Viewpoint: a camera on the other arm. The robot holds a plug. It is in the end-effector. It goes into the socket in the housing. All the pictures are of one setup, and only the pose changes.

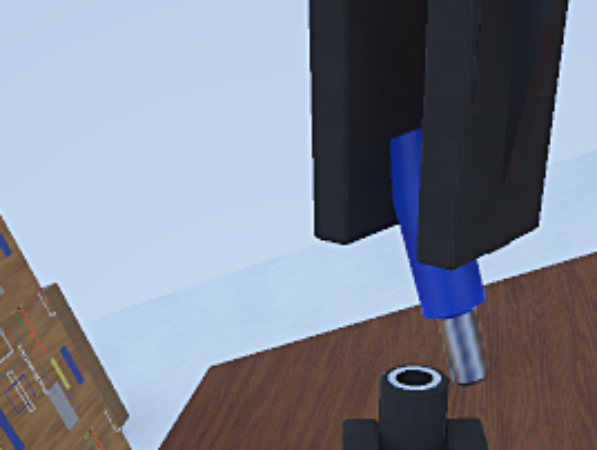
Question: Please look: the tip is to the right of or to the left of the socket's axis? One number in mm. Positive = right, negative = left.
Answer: 8.4
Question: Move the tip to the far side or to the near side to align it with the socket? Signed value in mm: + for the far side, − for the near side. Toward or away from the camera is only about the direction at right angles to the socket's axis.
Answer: 4.0
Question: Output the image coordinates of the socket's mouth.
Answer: [414, 378]
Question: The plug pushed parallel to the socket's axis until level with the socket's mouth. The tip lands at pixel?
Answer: [471, 392]

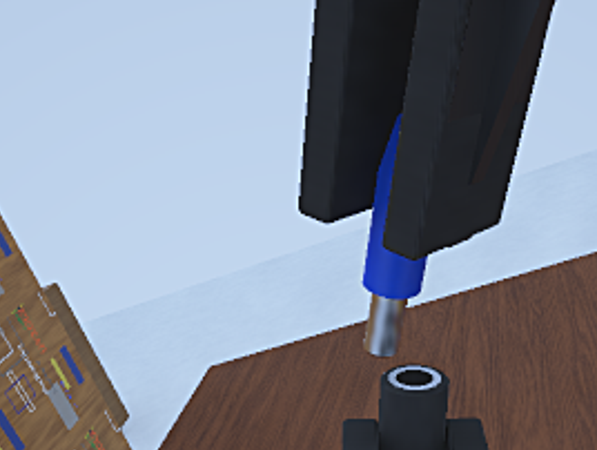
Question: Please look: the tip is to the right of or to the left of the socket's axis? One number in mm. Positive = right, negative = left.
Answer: -5.3
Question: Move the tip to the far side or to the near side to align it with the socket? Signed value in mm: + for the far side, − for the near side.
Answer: -6.7
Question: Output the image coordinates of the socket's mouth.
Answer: [414, 378]
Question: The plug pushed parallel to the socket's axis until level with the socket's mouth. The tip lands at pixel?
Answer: [380, 358]

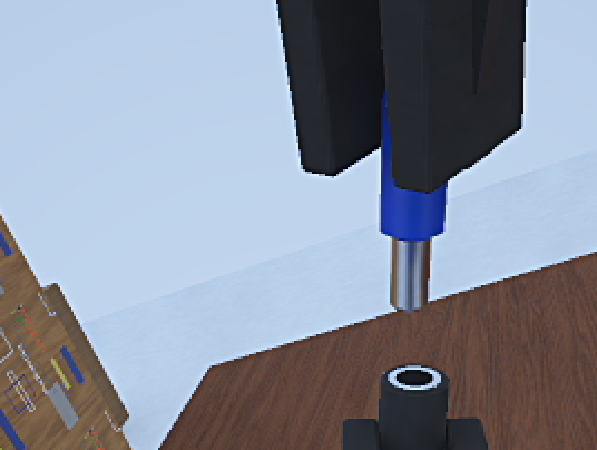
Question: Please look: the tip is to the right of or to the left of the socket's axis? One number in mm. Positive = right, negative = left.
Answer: -1.4
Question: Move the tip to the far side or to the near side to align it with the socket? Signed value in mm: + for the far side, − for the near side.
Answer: -1.2
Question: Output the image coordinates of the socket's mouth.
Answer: [414, 378]
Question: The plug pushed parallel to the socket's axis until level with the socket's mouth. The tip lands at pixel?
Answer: [405, 374]

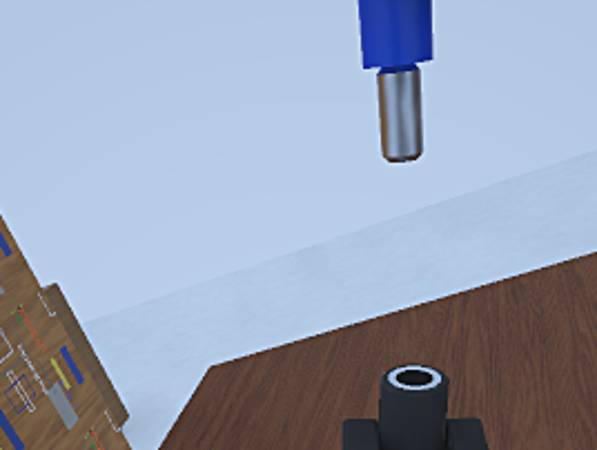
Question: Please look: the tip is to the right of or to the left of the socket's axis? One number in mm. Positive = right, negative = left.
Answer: -2.9
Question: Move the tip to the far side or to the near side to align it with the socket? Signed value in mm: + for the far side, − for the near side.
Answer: -2.3
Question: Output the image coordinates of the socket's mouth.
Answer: [414, 378]
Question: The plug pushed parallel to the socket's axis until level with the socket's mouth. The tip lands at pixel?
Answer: [395, 370]

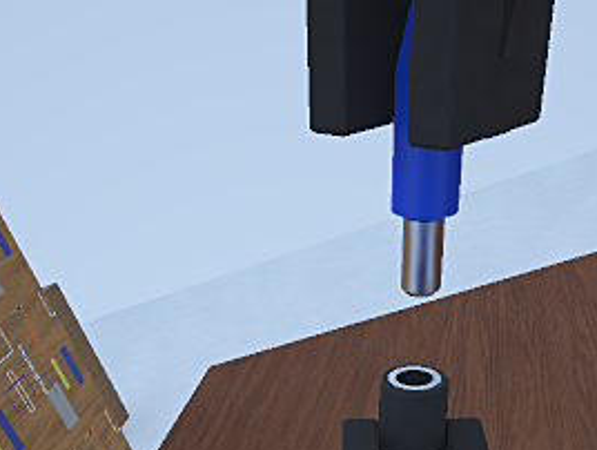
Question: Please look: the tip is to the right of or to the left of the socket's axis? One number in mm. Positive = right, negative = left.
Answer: 0.2
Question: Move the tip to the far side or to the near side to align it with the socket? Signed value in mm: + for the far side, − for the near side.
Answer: 1.5
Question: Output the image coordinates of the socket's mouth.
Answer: [414, 378]
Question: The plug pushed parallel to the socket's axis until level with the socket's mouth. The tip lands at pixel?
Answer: [415, 382]

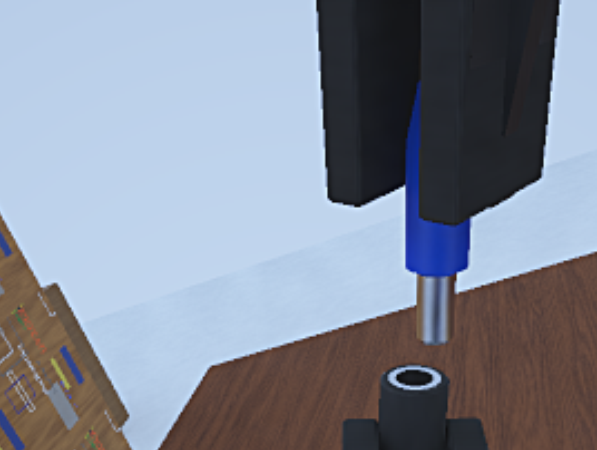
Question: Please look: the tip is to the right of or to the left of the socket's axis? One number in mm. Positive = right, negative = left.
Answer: 2.6
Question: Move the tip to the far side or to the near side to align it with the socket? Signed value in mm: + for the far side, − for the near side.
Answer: -1.4
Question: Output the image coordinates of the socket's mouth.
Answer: [414, 378]
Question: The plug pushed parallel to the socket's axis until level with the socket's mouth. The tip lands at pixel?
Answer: [432, 374]

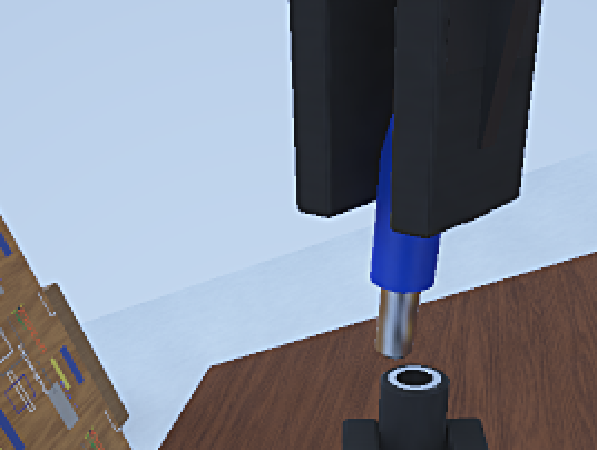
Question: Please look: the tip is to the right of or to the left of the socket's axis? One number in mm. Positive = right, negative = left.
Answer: -3.2
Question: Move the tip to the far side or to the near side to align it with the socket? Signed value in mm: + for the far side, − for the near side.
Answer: 2.3
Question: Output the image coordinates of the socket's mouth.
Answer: [414, 378]
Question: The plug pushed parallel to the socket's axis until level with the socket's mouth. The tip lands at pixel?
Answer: [392, 384]

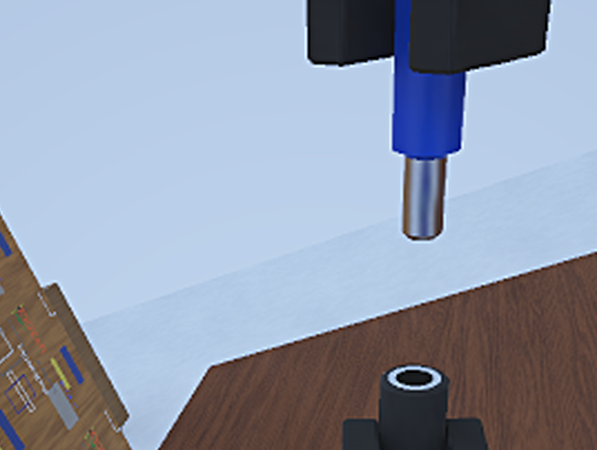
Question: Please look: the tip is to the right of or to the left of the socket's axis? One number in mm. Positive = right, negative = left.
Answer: 0.0
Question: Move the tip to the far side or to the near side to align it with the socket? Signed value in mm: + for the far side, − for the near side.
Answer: 0.0
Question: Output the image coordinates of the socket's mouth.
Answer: [414, 378]
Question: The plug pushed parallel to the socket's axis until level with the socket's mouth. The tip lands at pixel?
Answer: [414, 378]
